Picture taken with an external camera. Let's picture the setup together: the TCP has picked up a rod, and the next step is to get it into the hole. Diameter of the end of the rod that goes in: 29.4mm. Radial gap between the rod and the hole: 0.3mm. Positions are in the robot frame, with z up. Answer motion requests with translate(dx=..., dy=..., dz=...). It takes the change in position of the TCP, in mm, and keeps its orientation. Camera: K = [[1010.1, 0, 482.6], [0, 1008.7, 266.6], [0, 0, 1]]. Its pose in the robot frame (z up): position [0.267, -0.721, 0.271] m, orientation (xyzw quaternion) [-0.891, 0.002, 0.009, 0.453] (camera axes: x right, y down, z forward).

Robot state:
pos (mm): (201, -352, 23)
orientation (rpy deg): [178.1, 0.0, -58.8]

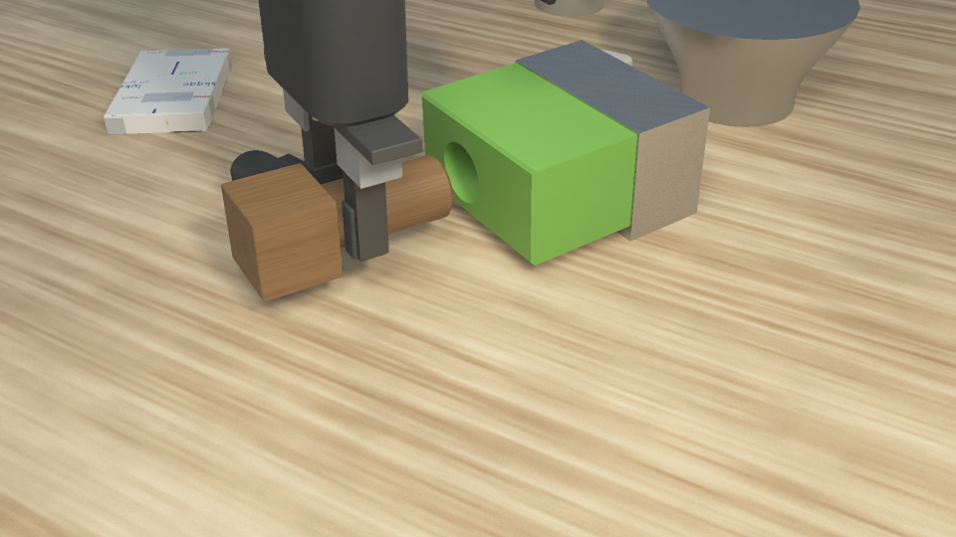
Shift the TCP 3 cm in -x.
translate(dx=-30, dy=0, dz=0)

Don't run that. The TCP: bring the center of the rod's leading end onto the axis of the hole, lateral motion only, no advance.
translate(dx=-3, dy=5, dz=-1)
